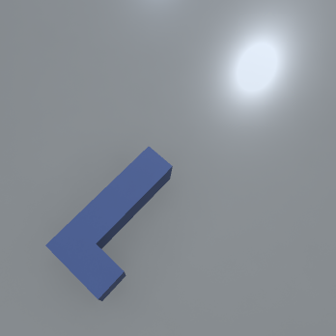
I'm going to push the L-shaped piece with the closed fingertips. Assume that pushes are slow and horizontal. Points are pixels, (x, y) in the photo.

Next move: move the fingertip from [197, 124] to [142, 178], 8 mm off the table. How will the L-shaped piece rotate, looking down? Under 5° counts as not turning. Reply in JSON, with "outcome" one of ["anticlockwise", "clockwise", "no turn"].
{"outcome": "no turn"}
